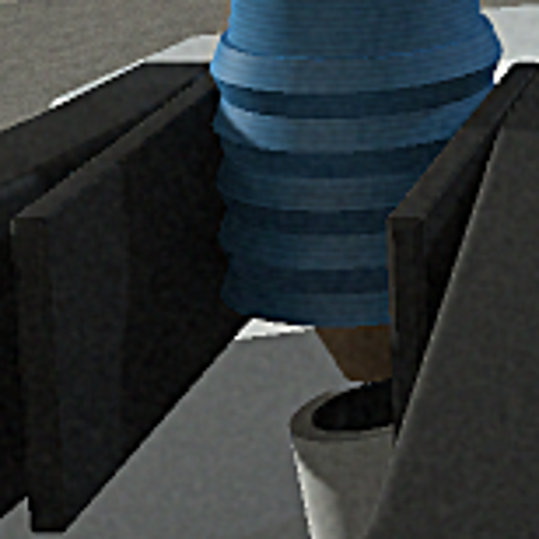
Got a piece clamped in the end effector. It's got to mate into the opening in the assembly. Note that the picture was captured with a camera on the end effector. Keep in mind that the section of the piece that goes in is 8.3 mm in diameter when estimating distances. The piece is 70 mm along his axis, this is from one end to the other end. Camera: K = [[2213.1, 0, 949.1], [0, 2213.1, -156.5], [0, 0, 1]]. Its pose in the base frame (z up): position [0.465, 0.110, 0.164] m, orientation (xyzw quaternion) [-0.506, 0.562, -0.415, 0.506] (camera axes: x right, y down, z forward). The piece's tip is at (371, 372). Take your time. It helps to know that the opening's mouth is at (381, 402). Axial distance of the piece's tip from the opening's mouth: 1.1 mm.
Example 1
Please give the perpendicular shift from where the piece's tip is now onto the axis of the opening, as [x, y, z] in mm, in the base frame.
[-3.5, -1.6, 0.0]

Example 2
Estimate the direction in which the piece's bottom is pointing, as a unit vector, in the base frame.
[0.00, 0.15, -0.99]

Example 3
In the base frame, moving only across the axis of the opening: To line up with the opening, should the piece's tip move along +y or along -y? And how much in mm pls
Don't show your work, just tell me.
-y, 2 mm

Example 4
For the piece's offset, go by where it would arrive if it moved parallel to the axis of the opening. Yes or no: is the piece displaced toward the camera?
No

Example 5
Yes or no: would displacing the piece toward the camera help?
Yes

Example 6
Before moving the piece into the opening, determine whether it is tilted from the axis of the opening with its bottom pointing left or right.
Left

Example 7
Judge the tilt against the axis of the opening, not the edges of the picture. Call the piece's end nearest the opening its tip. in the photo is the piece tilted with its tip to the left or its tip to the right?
left
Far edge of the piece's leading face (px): (369, 363)
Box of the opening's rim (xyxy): [314, 376, 447, 431]
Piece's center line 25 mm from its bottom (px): (358, 40)
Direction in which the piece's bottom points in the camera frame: [0.00, 0.99, 0.14]
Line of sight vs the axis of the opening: 70.6°
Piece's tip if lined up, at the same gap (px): (378, 388)
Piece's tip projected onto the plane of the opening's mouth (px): (374, 386)
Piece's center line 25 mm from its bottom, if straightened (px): (306, 44)
